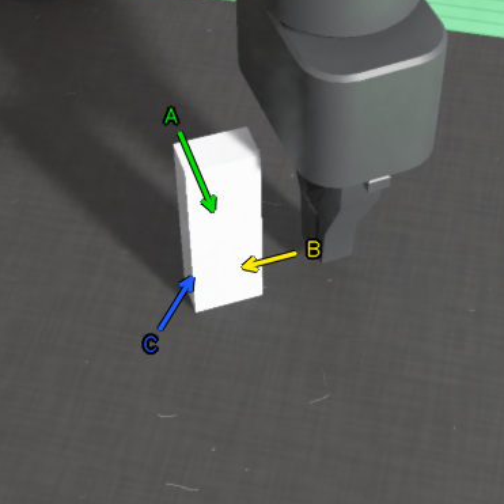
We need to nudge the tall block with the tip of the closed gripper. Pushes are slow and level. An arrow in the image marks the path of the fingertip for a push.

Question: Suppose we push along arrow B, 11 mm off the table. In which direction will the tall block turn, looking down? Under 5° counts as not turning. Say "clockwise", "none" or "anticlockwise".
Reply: none
